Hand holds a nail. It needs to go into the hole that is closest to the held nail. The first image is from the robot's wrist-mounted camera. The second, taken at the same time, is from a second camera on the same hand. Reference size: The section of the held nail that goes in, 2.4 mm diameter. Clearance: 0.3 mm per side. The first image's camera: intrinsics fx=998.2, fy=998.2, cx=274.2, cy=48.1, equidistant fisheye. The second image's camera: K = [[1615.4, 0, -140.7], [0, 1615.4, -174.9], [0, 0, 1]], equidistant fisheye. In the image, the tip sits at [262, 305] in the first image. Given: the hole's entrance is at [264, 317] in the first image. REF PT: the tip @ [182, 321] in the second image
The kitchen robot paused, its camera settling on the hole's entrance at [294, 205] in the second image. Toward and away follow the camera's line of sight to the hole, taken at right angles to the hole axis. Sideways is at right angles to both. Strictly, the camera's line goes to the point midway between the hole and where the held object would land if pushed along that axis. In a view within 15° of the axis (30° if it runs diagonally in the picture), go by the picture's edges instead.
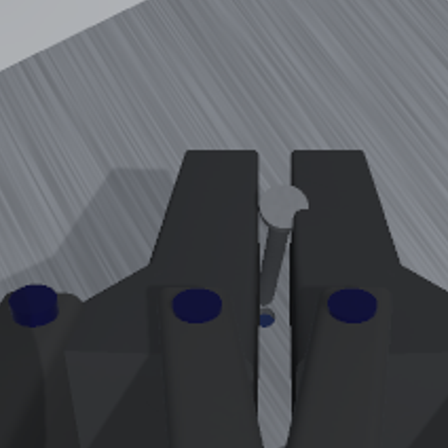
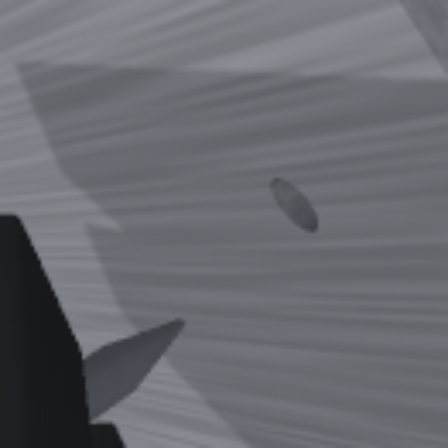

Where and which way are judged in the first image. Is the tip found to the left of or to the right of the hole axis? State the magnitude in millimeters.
left, 0.2 mm

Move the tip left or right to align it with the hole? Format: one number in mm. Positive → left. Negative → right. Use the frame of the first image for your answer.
-0.2

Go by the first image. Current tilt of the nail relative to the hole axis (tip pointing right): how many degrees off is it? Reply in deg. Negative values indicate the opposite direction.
-5

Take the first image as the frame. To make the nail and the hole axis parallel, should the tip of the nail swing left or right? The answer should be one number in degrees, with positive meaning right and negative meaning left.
+5

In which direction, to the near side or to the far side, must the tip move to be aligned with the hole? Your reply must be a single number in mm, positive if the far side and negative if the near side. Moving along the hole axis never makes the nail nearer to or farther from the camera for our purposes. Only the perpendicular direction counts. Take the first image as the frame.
+0.9

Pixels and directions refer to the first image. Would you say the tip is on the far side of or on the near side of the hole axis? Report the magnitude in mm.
near side, 0.9 mm
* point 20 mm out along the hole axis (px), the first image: [263, 267]
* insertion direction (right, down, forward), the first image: [0.00, 0.56, 0.83]
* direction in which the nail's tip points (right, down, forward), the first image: [-0.08, 0.56, 0.82]
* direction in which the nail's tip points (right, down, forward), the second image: [0.83, -0.45, 0.34]
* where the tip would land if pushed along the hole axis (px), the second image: [308, 215]
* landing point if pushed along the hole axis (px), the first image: [263, 323]
